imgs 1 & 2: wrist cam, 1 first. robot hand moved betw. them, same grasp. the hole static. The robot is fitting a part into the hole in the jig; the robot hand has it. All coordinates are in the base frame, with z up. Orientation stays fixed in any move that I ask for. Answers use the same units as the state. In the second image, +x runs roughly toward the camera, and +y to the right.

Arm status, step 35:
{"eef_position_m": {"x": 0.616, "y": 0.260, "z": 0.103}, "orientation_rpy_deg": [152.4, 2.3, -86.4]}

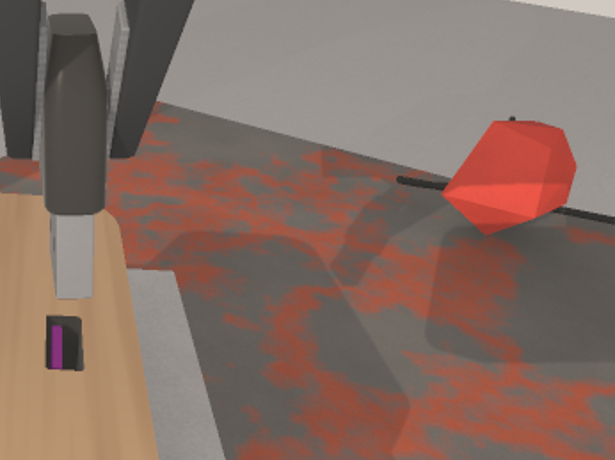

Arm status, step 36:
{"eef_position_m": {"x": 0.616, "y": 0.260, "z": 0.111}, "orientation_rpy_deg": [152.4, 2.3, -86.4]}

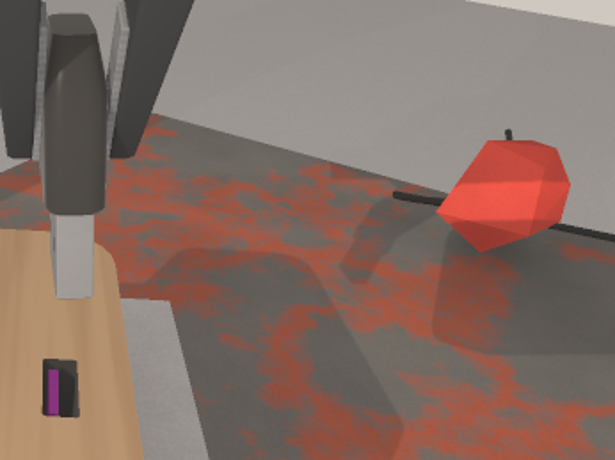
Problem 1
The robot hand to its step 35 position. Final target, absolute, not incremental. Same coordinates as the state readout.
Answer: {"x": 0.616, "y": 0.260, "z": 0.103}
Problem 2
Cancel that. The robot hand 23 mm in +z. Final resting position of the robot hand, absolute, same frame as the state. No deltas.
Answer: {"x": 0.616, "y": 0.260, "z": 0.134}
